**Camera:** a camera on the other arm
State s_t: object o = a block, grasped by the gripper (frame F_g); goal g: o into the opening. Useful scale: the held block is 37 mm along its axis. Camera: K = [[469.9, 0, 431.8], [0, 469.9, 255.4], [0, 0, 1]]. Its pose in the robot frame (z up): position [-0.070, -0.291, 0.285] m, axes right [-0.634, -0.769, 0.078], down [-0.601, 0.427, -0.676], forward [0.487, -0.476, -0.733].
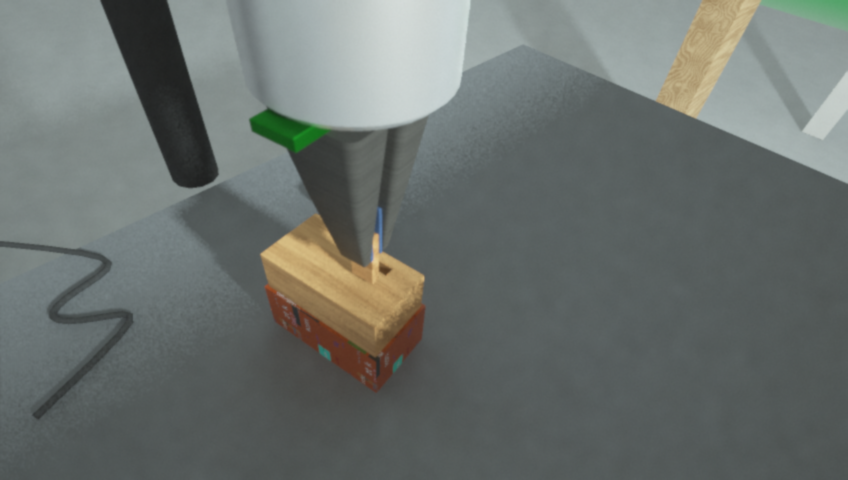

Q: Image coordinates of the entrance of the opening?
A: x=378, y=265

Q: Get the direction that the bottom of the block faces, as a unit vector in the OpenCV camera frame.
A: [-0.08, 0.68, 0.73]

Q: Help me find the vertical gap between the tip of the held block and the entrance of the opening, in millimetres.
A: 2.3 mm

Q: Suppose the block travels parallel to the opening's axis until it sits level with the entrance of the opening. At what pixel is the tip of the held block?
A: x=365, y=278

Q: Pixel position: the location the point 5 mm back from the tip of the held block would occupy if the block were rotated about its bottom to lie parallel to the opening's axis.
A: x=365, y=270

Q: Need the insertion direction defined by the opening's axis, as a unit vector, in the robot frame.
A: [0.00, 0.00, -1.00]

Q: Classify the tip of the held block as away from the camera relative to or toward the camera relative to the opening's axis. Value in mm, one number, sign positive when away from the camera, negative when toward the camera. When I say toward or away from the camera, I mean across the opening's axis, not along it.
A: -10.0

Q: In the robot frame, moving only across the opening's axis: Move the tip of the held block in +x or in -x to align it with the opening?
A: +x

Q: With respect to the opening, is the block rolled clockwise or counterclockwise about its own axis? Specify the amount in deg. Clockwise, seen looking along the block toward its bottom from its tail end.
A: Counterclockwise, 2°

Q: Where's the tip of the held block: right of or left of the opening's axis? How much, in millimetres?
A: Left, 8.0 mm

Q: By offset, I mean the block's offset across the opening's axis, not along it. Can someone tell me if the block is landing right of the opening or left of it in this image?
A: It's landing left of it.

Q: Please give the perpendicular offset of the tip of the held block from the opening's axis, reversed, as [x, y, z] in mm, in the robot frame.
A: [3.9, -12.2, 0.0]

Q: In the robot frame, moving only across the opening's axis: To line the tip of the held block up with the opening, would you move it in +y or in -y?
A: -y
